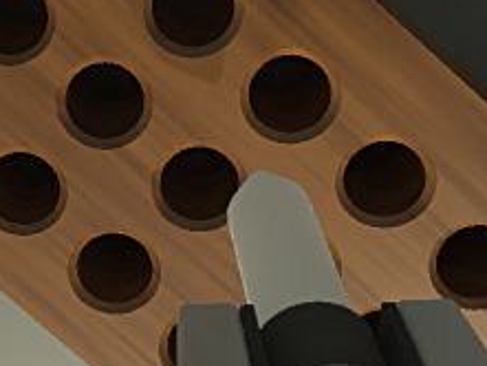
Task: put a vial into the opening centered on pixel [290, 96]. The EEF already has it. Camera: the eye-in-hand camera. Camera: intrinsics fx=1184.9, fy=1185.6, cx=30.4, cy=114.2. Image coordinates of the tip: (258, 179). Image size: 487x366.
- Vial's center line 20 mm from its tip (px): (280, 247)
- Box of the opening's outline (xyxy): [249, 56, 332, 135]
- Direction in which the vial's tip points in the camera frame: [0.03, -0.41, 0.91]
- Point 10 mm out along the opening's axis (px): (296, 114)
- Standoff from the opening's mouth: 15.5 mm
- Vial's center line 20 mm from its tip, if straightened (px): (267, 229)
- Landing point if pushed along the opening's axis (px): (253, 147)

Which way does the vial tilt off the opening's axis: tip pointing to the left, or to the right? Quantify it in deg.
3.0° left

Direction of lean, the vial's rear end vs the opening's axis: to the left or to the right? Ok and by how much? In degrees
3.0° right

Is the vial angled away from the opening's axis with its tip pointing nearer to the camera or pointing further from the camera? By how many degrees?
8.7° nearer

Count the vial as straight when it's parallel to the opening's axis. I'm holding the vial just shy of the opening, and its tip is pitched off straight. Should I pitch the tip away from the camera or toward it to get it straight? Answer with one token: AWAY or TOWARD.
AWAY

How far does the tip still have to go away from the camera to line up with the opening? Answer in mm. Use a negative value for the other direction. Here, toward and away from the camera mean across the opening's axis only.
-7.0

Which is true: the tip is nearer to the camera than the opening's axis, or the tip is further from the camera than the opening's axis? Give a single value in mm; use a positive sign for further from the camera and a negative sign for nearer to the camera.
+7.0
